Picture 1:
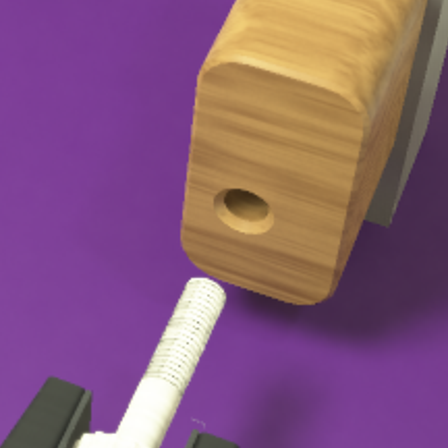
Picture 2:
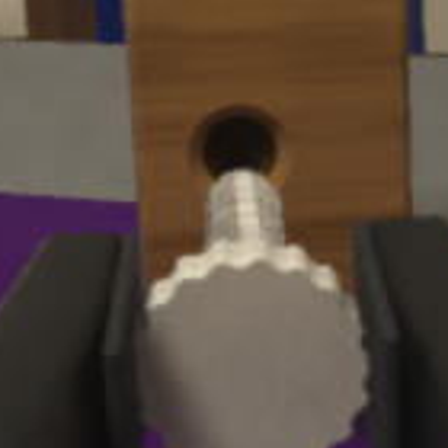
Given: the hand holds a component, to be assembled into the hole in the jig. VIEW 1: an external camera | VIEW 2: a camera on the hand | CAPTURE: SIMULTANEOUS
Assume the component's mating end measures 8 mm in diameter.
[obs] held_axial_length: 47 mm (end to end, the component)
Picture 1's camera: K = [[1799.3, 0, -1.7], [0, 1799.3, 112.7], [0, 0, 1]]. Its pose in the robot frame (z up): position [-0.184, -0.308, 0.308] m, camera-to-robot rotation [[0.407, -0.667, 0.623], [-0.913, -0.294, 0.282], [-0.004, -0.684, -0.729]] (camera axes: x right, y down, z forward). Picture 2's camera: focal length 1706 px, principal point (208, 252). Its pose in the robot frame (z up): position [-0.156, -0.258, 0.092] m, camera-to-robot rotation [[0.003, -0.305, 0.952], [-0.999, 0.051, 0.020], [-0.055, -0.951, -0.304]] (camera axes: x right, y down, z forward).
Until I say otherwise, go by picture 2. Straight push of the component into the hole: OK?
Yes. It's lined up and straight, so guide it straight in.
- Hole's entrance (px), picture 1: (243, 211)
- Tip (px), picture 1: (206, 291)
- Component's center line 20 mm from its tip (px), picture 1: (168, 373)
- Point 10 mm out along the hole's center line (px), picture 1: (226, 248)
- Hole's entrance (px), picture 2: (239, 155)
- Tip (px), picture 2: (242, 205)
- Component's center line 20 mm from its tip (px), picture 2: (245, 265)
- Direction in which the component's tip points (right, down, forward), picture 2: [0.01, -0.31, 0.95]
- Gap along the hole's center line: 21.2 mm
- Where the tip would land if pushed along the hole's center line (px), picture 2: (239, 155)
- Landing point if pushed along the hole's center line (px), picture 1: (243, 211)
